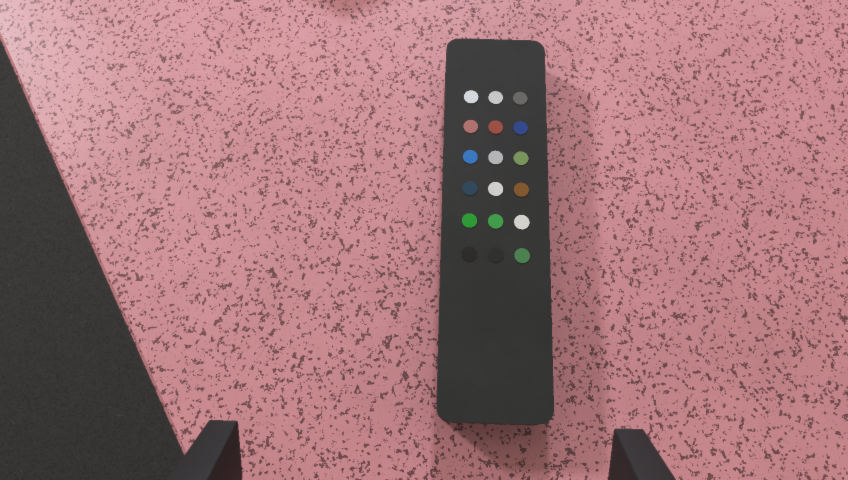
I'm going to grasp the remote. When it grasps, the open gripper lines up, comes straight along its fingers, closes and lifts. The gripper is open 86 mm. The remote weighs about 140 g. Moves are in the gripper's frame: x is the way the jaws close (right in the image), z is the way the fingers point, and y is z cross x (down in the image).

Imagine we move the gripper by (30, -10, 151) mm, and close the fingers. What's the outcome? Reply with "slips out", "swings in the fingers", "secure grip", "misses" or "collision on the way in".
misses

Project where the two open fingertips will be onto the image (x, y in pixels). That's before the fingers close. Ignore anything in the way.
(399, 227) and (591, 231)
